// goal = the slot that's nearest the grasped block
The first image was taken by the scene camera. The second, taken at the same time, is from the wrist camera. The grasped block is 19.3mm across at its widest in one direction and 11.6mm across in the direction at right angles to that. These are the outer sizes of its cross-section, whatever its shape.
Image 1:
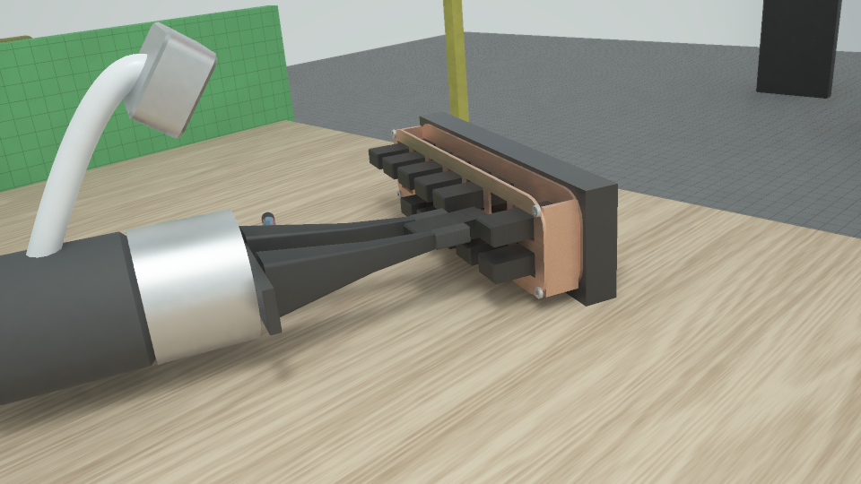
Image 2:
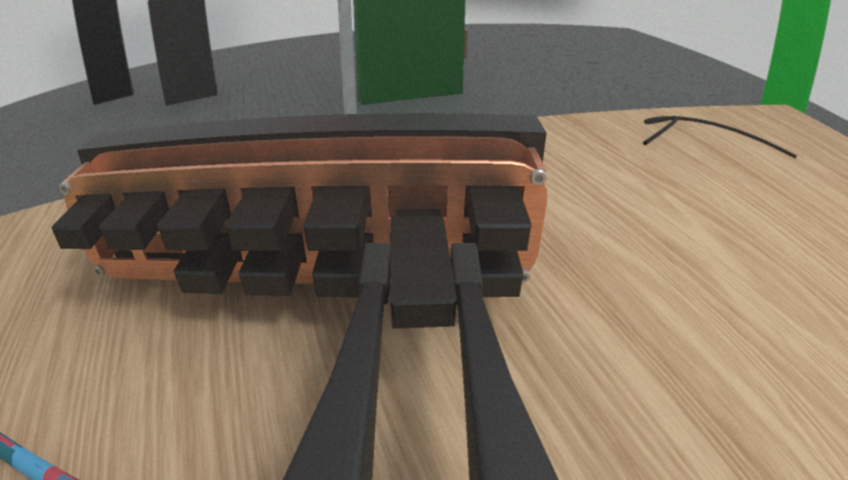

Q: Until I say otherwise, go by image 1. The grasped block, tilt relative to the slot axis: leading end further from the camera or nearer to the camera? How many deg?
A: 2.6° further
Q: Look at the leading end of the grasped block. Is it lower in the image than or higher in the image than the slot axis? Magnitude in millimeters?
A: 5 mm lower
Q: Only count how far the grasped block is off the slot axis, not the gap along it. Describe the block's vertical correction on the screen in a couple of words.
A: Move it up
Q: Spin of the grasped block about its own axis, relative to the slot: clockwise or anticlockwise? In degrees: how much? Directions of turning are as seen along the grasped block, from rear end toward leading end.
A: 0.0°
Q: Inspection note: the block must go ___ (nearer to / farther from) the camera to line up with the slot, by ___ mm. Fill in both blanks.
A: Nearer to, 2 mm
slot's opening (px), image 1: [497, 208]
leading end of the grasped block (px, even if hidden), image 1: [484, 219]
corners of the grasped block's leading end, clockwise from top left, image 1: [476, 208], [491, 216], [491, 231], [477, 223]
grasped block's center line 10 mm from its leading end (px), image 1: [469, 223]
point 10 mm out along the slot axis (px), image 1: [482, 211]
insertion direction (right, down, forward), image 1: [0.91, -0.22, 0.36]
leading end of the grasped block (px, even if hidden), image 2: [416, 227]
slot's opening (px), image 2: [417, 202]
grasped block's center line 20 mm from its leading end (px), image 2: [419, 260]
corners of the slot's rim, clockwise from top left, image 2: [387, 185], [448, 185], [447, 219], [388, 219]
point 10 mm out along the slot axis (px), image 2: [417, 216]
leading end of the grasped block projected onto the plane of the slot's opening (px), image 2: [417, 214]
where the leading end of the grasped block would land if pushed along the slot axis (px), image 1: [498, 216]
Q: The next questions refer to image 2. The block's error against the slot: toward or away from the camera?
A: Away
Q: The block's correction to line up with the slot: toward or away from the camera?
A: Toward
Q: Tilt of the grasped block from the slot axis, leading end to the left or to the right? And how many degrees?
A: 2.8° left
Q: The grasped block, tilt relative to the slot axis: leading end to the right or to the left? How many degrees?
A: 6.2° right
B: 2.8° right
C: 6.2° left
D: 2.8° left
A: D
